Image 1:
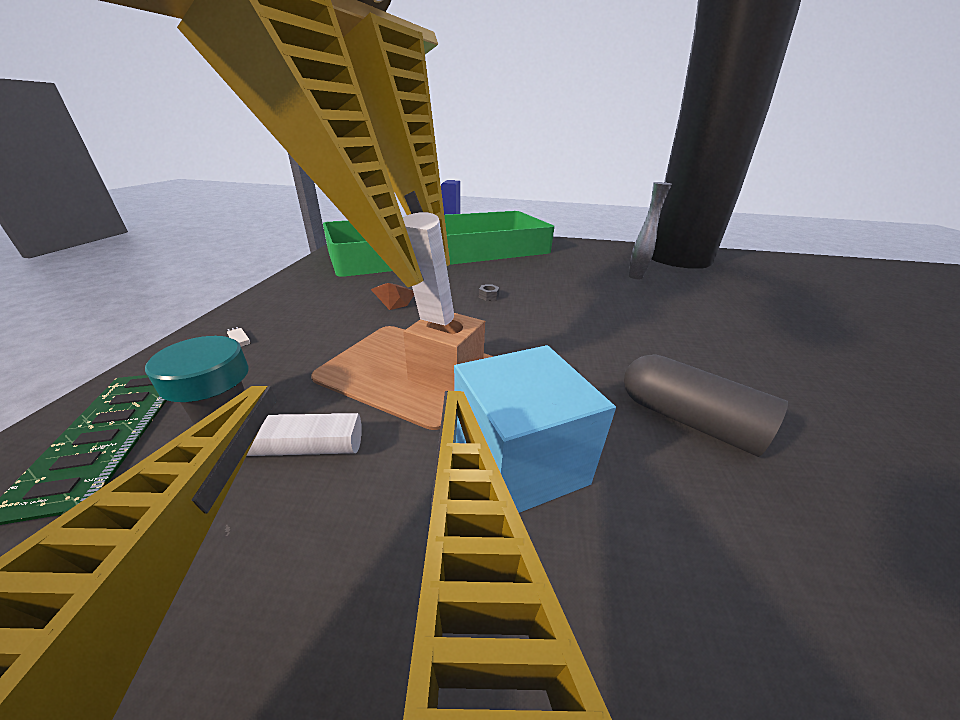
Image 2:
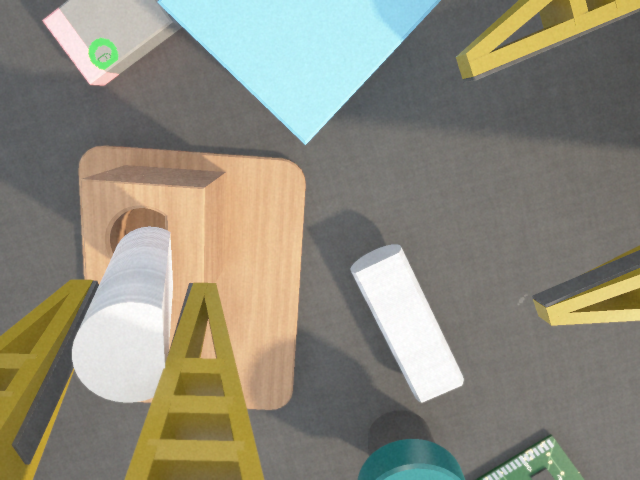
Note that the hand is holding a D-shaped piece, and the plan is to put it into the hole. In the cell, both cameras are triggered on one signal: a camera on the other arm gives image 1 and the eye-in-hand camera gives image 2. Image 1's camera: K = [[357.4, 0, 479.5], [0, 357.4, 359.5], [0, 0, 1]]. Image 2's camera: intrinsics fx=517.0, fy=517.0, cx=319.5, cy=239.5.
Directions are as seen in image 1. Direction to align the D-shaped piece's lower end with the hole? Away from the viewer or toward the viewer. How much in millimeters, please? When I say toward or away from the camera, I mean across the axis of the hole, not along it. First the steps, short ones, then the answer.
Image 1: tip at x=437, y=316, hole at x=445, y=325
Image 2: tip at x=151, y=260, hole at x=143, y=243
Let g be the gap along the axis, d the offset away from image 1's camera, and s the offset to the right in image 1
s ≈ -4.3 mm
In image 1 it looks 4.9 mm out along the axis: 0.88 g + 0.47 d + 0.01 s = 4.9
In image 2 it looks 1.5 mm out along the axis: 0.41 g + 0.9 d - 0.14 s = 1.5
Solving: g = 6.7 mm, d = -2.1 mm
Final answer: Away, 2.1 mm
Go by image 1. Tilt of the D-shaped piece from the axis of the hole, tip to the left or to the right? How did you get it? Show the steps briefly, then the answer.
Tip at x=437, y=316
50 mm back along its center line: x=418, y=225
If it were straight, that would be at x=433, y=216
The difference has a component of 14.8 px to the left
At about 2.3 px/mm, that's 14.8 / 2.3 = 6.4 mm
Its back end leans asin(6.4 / 50) = 7° that way, so its tip points to the right
Final answer: Right
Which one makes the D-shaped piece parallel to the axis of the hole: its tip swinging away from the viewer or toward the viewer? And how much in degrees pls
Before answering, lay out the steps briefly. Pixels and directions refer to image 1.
If it were straight, the D-shaped piece would be seen about 63° from end-on
It's seen about 52° from end-on
Its back end leans 63 - 52 = 11° toward the viewer, so its tip points away from the viewer
Final answer: Toward, 11°
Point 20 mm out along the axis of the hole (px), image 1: x=444, y=291
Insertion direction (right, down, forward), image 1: [-0.04, 0.83, 0.55]
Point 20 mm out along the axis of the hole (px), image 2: x=115, y=265
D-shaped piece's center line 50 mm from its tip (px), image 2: x=132, y=349
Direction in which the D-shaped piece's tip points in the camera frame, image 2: [-0.24, -0.26, 0.93]
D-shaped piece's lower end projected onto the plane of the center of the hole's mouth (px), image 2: x=158, y=253
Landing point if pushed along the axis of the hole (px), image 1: x=437, y=327
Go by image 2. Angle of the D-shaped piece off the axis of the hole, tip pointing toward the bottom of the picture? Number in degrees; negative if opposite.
-1
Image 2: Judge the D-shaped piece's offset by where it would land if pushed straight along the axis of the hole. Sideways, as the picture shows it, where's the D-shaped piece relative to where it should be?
Too far right
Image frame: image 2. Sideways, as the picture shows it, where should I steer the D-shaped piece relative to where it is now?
Further left
